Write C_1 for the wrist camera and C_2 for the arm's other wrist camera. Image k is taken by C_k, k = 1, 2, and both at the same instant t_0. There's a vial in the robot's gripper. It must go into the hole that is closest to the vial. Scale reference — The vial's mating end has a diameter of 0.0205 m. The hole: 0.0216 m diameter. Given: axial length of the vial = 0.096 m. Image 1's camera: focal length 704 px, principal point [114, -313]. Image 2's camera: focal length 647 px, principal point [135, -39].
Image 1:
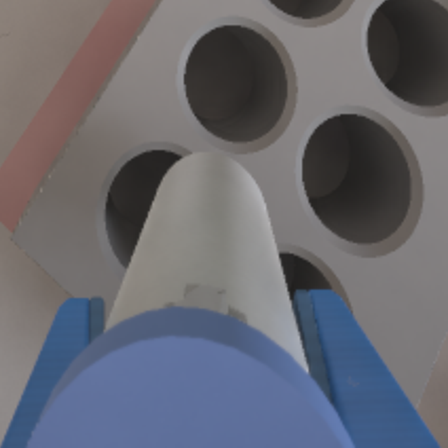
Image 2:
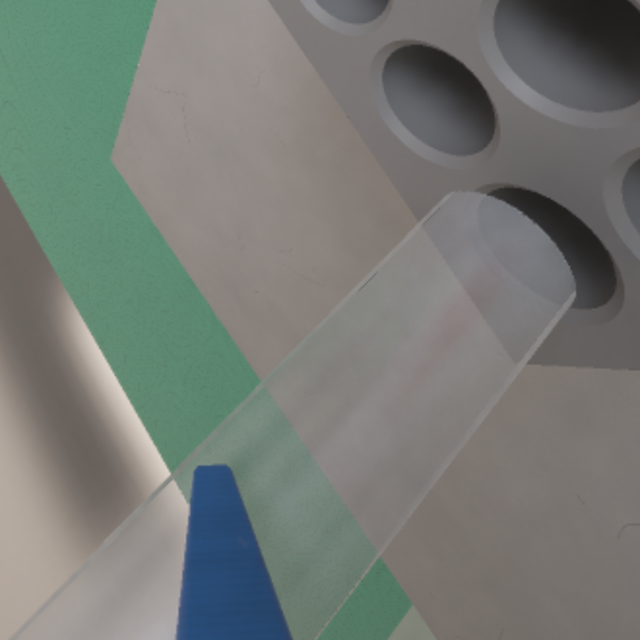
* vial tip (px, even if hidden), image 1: [210, 217]
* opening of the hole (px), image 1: [160, 217]
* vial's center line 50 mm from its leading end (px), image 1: [205, 319]
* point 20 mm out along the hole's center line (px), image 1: [167, 245]
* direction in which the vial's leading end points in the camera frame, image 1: [0.13, 0.43, 0.89]
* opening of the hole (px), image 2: [536, 252]
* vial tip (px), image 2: [506, 244]
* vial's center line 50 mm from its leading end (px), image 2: [280, 503]
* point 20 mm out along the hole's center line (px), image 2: [469, 326]
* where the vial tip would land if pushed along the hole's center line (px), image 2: [538, 211]
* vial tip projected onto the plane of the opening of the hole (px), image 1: [204, 205]
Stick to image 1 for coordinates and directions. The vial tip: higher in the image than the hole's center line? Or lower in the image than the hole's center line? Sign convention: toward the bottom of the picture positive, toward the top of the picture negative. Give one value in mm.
-2
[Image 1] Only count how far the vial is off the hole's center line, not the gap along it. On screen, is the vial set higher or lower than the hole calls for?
higher
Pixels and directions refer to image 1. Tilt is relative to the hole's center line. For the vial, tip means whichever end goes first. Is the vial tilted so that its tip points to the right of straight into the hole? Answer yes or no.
yes
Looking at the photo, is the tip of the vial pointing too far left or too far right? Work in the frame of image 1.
It's pointing too far right.
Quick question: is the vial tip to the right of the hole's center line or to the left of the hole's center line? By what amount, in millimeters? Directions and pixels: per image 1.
right, 9 mm
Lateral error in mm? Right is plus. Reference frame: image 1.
9 mm
